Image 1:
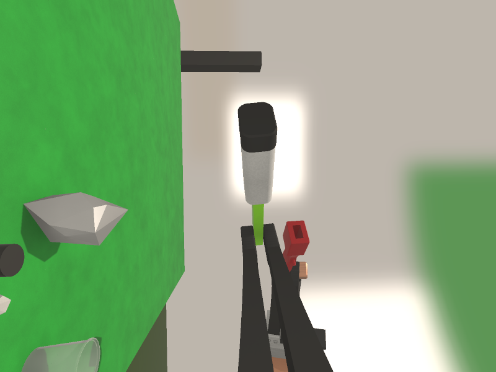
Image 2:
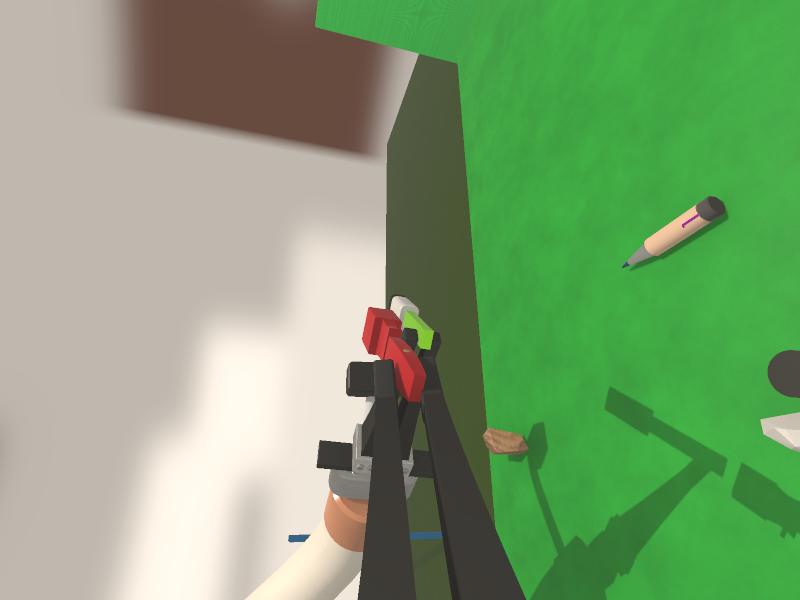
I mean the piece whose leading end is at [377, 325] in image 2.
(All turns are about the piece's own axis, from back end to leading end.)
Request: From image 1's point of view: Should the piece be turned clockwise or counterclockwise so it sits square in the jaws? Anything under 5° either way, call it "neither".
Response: Clockwise
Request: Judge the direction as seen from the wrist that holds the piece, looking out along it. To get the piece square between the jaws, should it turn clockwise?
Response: No
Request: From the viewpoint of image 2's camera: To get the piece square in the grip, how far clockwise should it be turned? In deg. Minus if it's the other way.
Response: -15.1
